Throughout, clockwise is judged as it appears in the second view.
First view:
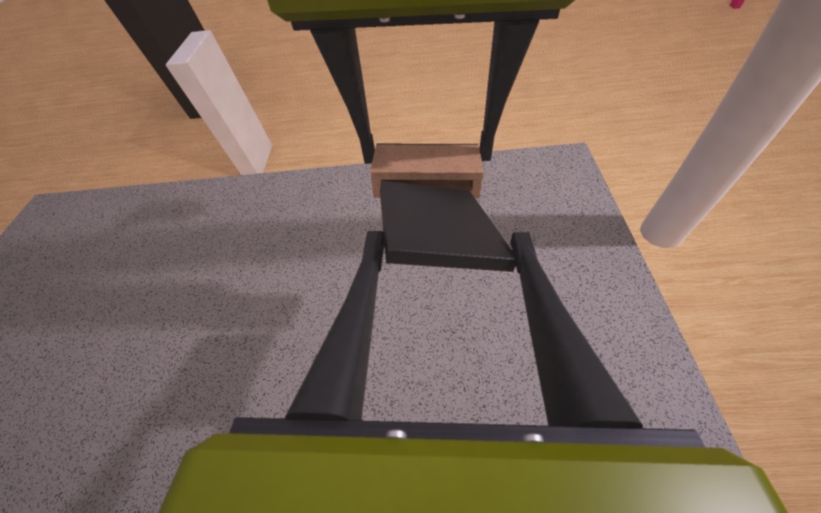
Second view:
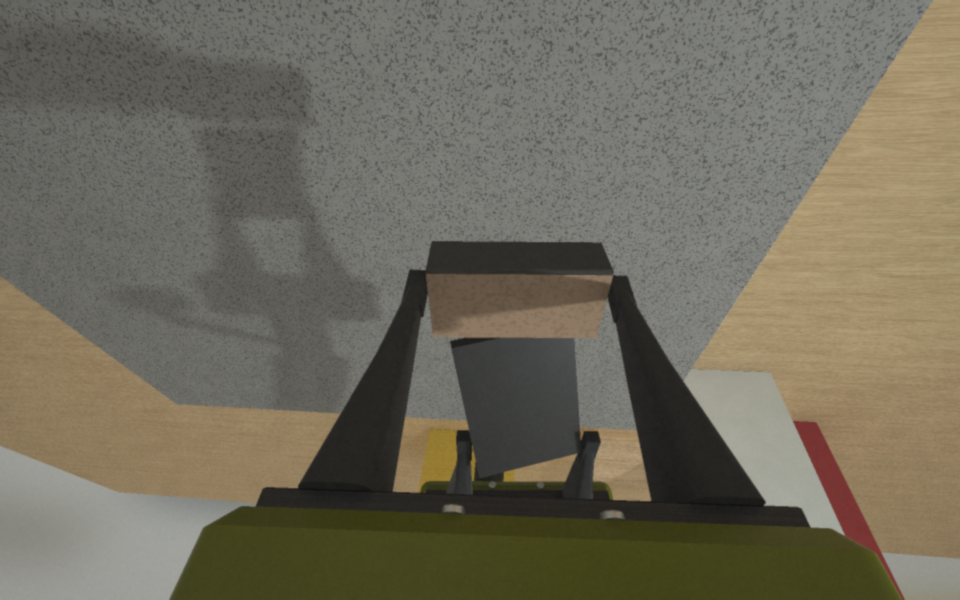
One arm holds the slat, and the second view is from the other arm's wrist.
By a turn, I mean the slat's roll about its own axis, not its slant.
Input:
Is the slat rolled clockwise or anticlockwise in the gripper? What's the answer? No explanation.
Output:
anticlockwise
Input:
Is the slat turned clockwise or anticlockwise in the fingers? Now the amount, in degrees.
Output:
9.6° anticlockwise
